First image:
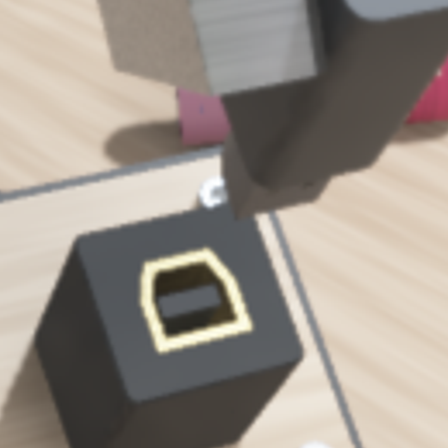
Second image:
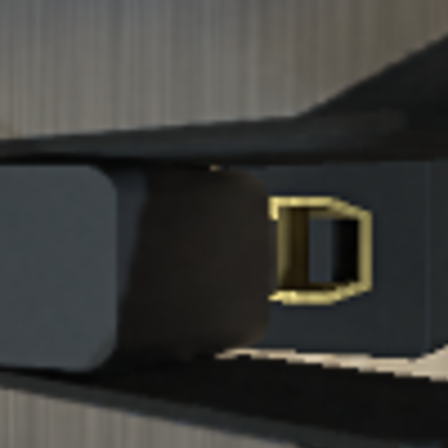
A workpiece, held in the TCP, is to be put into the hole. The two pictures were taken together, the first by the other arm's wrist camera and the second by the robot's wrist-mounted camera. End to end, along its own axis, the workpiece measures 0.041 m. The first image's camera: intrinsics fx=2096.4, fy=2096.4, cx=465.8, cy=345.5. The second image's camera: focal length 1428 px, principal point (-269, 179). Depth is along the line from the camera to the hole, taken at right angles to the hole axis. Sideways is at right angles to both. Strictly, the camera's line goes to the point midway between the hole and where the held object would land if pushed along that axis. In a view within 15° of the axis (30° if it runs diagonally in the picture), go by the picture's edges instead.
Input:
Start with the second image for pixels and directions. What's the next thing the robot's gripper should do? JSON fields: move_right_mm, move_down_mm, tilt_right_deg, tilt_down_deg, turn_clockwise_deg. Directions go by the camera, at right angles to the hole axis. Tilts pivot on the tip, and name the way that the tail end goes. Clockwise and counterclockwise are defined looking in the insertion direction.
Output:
{"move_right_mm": -0.1, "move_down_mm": 0.0, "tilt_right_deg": 0, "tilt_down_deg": 0, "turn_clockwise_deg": 0}
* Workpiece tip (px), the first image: (262, 176)
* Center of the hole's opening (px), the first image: (190, 298)
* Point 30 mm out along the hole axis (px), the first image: (261, 179)
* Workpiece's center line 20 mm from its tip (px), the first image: (321, 76)
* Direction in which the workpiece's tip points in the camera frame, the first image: [-0.33, 0.34, 0.88]
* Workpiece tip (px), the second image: (230, 255)
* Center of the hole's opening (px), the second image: (318, 249)
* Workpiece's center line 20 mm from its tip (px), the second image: (146, 259)
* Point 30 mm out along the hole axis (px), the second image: (231, 254)
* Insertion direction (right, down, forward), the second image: [0.57, 0.03, 0.82]
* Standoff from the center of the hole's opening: 0.0305 m
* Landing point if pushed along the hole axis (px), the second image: (319, 250)
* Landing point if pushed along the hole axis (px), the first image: (190, 297)
